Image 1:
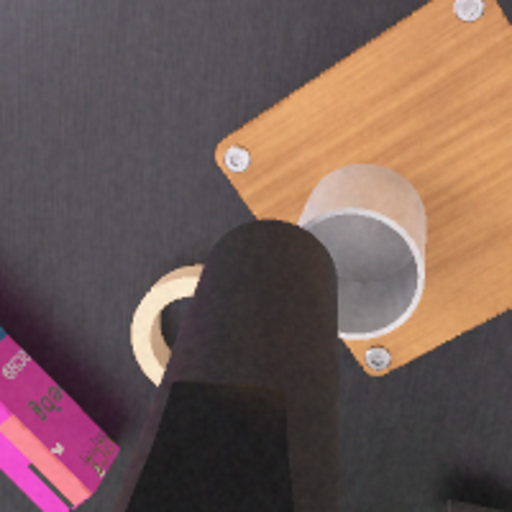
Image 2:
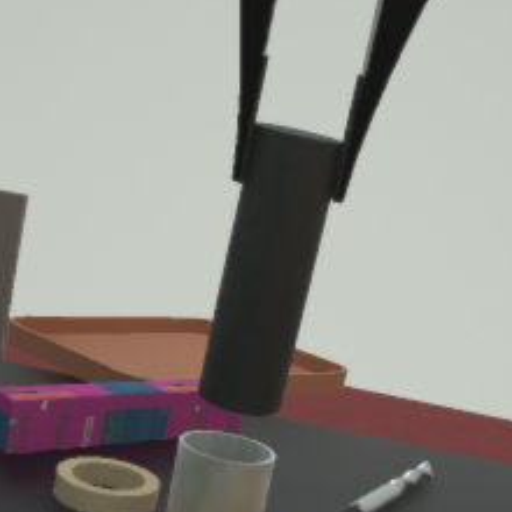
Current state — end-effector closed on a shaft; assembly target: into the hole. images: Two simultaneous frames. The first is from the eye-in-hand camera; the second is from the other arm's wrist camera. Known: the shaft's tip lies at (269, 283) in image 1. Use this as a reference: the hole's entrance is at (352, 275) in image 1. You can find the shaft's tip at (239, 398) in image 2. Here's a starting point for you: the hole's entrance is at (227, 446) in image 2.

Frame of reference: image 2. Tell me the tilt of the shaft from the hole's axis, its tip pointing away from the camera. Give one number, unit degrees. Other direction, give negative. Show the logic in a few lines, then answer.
If it were straight, the shaft would be seen about 76° from end-on
It's seen about 70° from end-on
Its rear end leans 76 - 70 = 6° towards the camera, so its tip points away from the camera
So: 6
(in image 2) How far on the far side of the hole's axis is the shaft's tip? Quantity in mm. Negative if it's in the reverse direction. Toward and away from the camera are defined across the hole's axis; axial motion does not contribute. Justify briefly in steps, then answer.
Image 2: tip at (239, 398), hole at (227, 446)
Image 1: tip at (269, 283), hole at (352, 275)
Let g be the gap along the axis, d the offset away from image 2's camera, and s the offset to the right in image 2
s ≈ 0.6 mm
In image 2 it looks 15.9 mm out along the axis: 0.96 g + 0.29 d = 15.9
In image 1 it looks -15.6 mm across the axis (right is positive): -1.0 d - 0.08 s = -15.6
Solving: g = 11.9 mm, d = 15.6 mm
So: 15.6
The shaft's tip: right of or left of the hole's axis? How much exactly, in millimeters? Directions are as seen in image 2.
Right, 0.6 mm
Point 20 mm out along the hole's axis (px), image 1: (342, 316)
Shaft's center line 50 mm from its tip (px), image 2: (273, 247)
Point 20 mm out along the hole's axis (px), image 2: (240, 384)
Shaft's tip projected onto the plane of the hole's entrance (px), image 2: (232, 433)
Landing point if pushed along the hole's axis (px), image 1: (279, 261)
